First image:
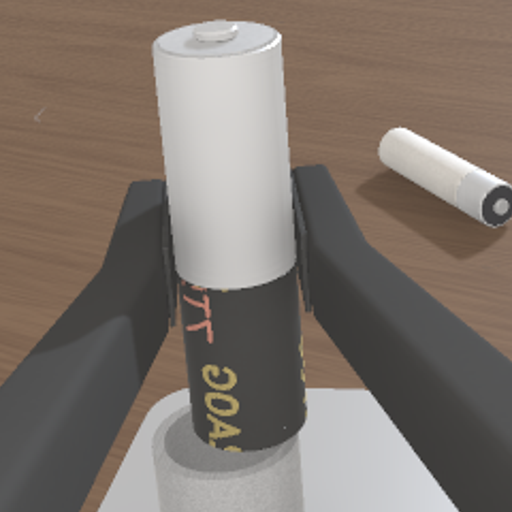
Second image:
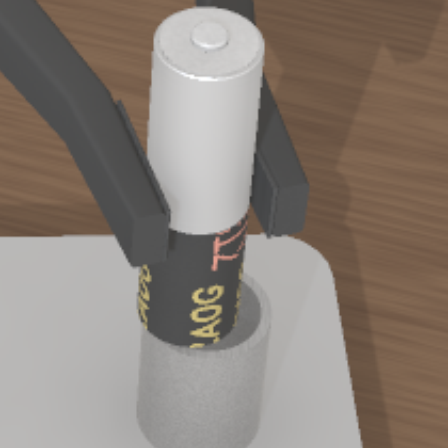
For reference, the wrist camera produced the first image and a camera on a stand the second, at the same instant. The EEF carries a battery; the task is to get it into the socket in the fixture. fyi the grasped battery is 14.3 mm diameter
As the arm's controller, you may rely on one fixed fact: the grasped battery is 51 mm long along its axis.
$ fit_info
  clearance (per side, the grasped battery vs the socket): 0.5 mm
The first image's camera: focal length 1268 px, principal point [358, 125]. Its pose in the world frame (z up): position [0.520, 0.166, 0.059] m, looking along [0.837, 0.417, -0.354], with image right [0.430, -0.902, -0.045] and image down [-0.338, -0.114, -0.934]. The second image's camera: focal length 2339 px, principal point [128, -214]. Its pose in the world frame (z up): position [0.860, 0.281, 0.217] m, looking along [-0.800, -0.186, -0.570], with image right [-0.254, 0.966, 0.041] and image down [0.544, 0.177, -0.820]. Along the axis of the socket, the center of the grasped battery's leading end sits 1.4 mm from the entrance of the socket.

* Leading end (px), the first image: [250, 420]
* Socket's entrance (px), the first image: [225, 435]
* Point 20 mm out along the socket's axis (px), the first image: [211, 293]
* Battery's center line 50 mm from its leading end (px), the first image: [216, 37]
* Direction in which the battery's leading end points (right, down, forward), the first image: [0.05, 0.93, 0.35]
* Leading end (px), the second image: [187, 310]
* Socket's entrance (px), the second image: [207, 309]
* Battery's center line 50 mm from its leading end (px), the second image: [209, 40]
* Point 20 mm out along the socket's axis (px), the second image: [216, 208]
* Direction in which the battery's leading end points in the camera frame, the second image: [-0.04, 0.82, 0.57]
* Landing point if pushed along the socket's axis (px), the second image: [187, 317]
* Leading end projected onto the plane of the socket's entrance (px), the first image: [251, 429]

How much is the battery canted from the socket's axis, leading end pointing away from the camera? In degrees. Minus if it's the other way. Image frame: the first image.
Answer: 0

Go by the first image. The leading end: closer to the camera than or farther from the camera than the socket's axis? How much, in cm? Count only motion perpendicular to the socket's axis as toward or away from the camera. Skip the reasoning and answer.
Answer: Farther, 0.05 cm

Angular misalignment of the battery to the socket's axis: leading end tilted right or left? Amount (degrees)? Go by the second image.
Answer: 0°

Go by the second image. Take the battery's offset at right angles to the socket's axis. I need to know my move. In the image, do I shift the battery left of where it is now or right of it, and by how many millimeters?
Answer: Right of it, 2.7 mm
